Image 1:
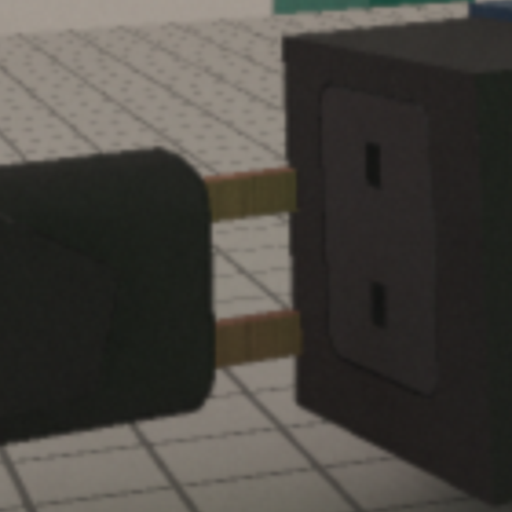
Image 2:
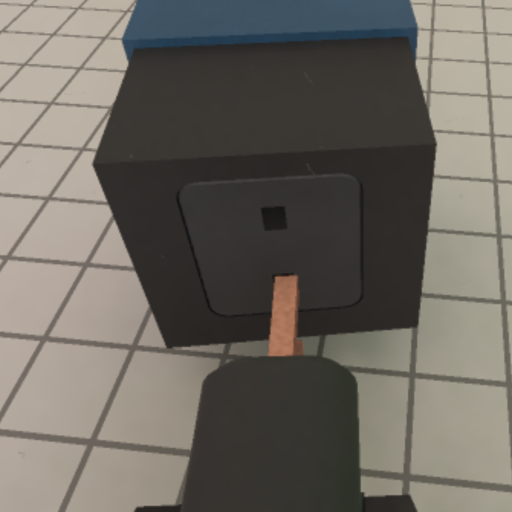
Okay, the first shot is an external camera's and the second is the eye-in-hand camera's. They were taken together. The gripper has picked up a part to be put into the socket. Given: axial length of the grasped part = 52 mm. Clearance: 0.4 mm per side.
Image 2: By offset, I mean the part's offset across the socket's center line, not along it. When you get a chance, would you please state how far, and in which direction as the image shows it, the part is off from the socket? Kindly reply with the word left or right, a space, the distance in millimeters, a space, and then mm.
right 2.5 mm

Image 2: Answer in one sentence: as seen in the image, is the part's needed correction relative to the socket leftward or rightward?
Its needed correction is leftward.

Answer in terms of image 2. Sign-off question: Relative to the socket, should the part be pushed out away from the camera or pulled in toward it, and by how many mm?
In toward the camera, 1.1 mm

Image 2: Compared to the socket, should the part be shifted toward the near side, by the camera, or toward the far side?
Toward the near side, 1.1 mm.

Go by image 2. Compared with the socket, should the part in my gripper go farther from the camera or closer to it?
It should go closer to the camera.

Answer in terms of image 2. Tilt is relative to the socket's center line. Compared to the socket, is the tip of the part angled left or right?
Right.

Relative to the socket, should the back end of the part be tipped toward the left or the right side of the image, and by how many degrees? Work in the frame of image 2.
Toward the right side, 3 degrees

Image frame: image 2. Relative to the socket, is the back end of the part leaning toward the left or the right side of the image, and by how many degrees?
Toward the left side, 3 degrees
